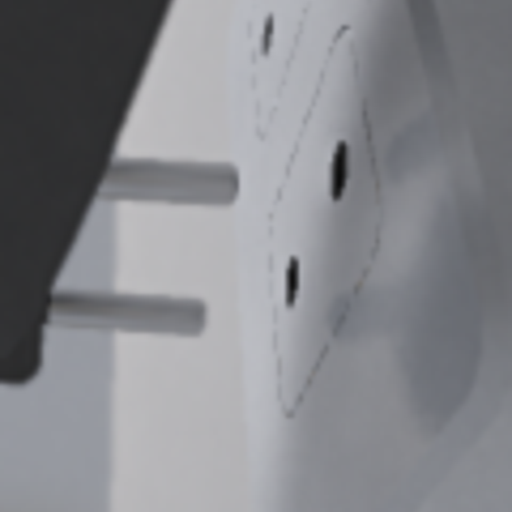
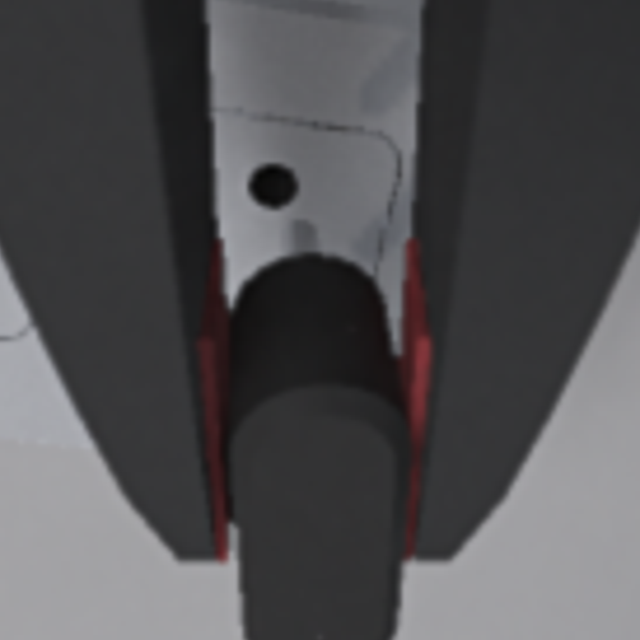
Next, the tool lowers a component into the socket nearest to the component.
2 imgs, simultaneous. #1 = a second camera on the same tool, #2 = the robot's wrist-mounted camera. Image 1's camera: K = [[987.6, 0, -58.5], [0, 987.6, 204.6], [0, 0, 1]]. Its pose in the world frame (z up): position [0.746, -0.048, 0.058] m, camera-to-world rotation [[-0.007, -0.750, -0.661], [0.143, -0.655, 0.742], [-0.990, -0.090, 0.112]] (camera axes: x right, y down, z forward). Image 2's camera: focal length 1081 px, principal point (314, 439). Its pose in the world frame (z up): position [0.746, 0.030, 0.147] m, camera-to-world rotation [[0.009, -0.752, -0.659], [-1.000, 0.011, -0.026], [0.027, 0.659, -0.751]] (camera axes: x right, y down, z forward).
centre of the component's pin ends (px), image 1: (218, 255)
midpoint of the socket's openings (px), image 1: (313, 230)
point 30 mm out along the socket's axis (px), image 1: (30, 204)
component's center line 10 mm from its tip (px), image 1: (121, 249)
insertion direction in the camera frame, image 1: [0.99, 0.09, -0.11]
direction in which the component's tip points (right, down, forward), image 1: [0.99, 0.06, -0.09]
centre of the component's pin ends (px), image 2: (299, 305)
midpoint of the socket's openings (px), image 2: (261, 255)
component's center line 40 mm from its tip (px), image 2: (322, 559)
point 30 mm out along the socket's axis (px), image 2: (258, 409)
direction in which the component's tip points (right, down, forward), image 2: [-0.06, -0.66, 0.75]
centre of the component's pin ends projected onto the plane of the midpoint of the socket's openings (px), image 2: (298, 259)
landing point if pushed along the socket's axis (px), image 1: (317, 264)
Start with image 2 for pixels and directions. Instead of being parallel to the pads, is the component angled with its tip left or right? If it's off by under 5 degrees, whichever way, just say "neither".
neither
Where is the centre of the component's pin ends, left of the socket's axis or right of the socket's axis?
right
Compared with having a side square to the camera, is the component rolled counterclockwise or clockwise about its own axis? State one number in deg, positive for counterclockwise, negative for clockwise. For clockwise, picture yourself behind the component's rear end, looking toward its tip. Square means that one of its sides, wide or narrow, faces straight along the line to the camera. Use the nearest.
-4
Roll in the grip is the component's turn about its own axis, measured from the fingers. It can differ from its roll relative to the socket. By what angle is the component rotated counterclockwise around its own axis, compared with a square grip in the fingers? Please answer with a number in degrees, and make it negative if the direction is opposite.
0
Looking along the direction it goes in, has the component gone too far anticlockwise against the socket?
Yes
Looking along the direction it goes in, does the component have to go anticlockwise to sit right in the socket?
No
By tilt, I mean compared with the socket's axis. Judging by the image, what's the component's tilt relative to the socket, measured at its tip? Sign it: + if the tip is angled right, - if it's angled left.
-2°
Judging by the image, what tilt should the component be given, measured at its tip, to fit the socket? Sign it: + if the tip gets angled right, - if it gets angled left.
2°
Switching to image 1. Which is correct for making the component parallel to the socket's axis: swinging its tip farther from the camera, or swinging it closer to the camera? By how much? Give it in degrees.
closer, 1 degree
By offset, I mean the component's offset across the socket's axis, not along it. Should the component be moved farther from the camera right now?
Yes
